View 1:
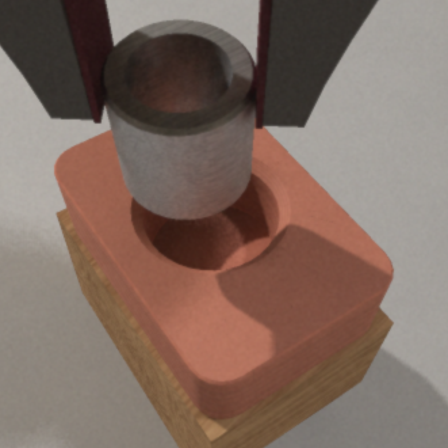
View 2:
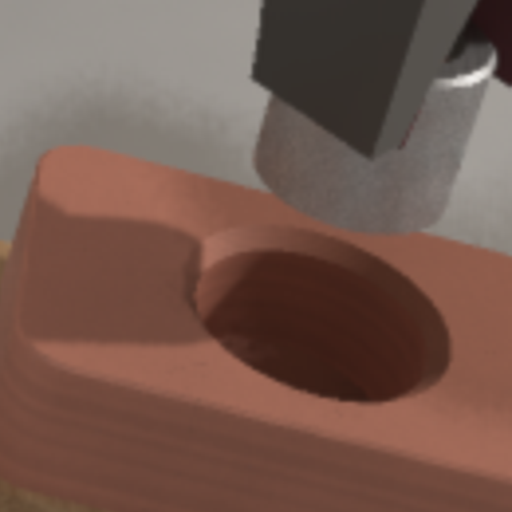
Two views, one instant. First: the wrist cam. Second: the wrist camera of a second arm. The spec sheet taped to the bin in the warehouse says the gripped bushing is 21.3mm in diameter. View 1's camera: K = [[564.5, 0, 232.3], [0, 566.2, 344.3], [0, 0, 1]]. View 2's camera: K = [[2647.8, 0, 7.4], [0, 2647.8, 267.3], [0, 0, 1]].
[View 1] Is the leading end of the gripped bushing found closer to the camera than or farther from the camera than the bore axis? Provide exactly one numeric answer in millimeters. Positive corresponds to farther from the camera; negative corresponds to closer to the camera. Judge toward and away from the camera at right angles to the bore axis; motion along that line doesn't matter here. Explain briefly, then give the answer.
View 1: leading end at [187, 165], bore at [211, 206]
View 2: leading end at [350, 178], bore at [317, 310]
Let g be the gap along the axis, d the offset away from view 1's camera, and s the offset to the right in view 1
s ≈ -3.8 mm
In view 1 it looks 6.6 mm out along the axis: 0.65 g + 0.76 d + 0.02 s = 6.6
In view 2 it looks 14.4 mm out along the axis: 0.83 g - 0.16 d - 0.53 s = 14.4
Solving: g = 14.3 mm, d = -3.4 mm
Answer: -3.4
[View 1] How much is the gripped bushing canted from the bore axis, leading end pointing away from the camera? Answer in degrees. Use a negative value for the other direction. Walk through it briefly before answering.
If it were straight, the gripped bushing would be seen about 44° from end-on
It's seen about 41° from end-on
Its rear end leans 44 - 41 = 3° closer to the camera, so its leading end points farther from the camera
Answer: 3
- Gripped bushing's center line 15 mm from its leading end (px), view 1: [180, 92]
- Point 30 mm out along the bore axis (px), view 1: [206, 65]
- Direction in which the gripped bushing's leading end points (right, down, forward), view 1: [-0.01, 0.39, 0.92]
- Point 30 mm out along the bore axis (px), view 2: [409, 83]
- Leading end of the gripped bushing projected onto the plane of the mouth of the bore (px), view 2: [309, 282]
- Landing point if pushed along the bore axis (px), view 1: [191, 221]
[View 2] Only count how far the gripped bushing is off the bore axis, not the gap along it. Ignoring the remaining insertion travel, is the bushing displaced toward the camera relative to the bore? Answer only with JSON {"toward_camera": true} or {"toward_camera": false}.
{"toward_camera": false}
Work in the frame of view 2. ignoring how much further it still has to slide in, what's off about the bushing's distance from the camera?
it's too far
